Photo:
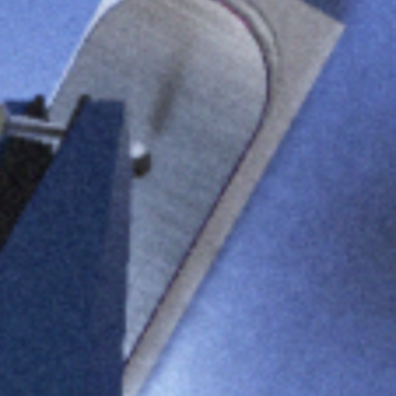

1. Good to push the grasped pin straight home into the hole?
No. Tilt the grasped pin's back end 12° right and 15° down in the image, pivoting on its tip. Move the grasped pin 1.3 mm left and 1.5 mm down in the image. Then guide it straight in.

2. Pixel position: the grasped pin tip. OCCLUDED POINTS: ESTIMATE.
x=144, y=151

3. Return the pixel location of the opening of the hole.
x=135, y=162

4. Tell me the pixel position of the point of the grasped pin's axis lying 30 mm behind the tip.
x=16, y=125

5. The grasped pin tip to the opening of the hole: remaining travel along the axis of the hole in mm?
1.2 mm

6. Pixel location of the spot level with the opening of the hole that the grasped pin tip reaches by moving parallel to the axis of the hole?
x=146, y=149

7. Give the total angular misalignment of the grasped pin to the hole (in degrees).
19°
